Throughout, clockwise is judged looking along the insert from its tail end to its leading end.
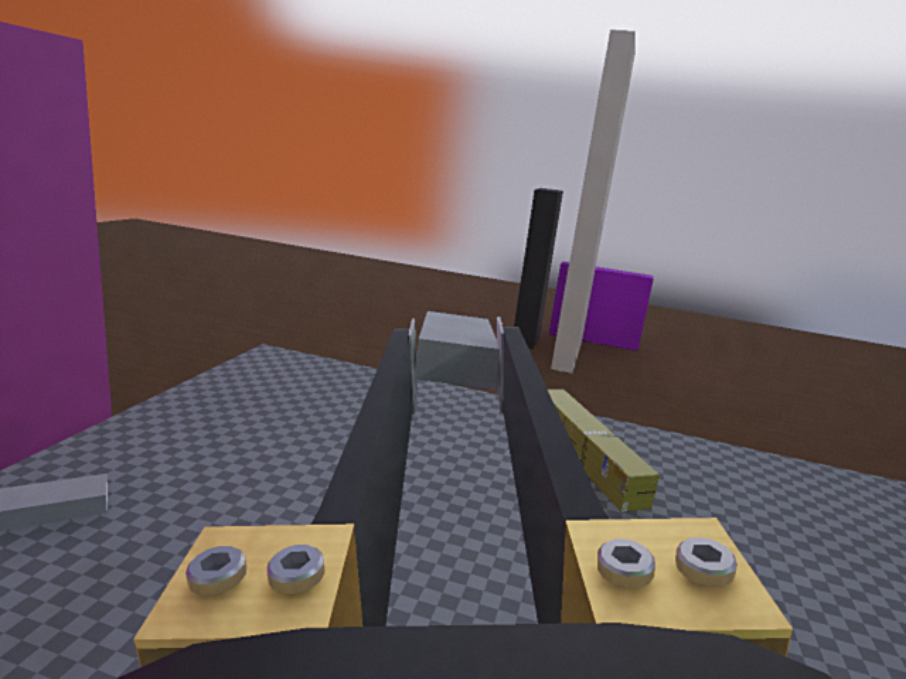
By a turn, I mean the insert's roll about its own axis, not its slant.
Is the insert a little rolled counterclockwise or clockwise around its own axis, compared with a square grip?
Clockwise
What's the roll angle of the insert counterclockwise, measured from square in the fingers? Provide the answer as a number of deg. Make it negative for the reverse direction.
-9
